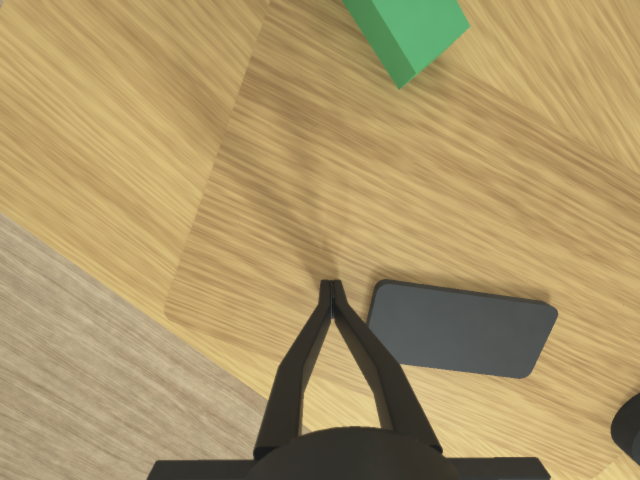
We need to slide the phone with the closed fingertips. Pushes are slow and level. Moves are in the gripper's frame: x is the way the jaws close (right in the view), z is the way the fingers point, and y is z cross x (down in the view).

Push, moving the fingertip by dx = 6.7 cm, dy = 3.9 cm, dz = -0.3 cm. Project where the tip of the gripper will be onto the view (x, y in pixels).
[411, 333]

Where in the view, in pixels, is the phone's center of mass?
[455, 330]

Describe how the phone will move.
It slides, and turns counterclockwise by about 10° (seen from above).
